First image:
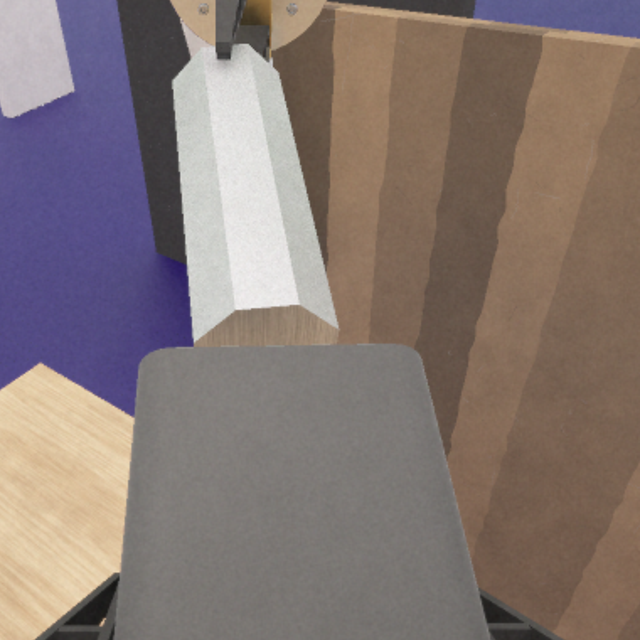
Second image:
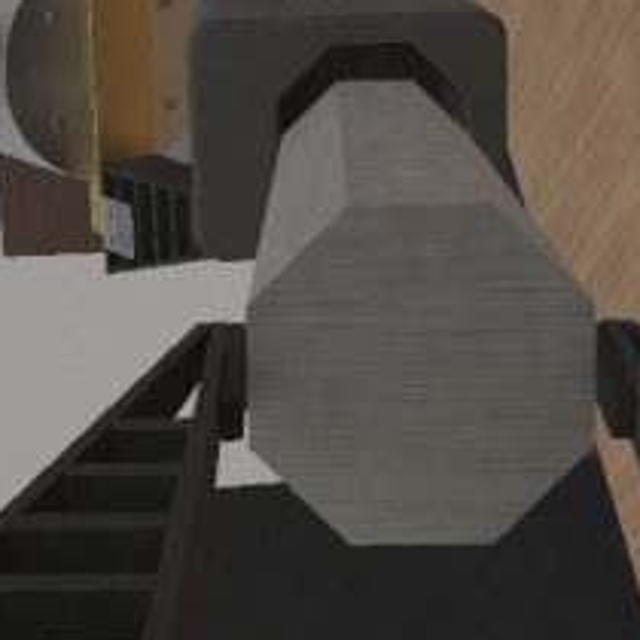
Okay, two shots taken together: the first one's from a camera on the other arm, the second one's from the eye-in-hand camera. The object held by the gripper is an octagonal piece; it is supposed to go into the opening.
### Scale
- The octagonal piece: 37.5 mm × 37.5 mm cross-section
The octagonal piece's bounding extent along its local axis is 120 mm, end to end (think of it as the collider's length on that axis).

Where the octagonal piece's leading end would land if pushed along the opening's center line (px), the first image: (271, 452)
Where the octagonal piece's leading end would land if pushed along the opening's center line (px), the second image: (359, 137)
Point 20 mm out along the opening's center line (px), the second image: (384, 158)
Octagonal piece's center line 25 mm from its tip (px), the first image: (255, 287)
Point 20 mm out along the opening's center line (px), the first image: (267, 395)
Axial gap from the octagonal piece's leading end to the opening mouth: 31 mm
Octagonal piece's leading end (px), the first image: (265, 355)
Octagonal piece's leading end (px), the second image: (375, 173)
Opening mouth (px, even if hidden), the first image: (271, 459)
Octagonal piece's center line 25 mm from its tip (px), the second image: (381, 197)
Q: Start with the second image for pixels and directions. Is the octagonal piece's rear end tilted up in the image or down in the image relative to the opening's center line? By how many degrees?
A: 4 degrees up
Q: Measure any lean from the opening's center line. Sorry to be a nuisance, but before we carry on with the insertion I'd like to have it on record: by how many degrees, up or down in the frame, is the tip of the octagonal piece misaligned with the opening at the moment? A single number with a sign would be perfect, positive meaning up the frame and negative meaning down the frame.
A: -4°
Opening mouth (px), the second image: (373, 137)
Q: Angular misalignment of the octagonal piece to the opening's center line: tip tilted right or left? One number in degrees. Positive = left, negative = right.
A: -4
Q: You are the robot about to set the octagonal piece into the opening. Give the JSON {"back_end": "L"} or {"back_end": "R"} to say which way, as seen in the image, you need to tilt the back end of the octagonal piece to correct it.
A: {"back_end": "R"}
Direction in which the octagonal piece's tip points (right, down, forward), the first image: [0.07, 0.83, -0.56]
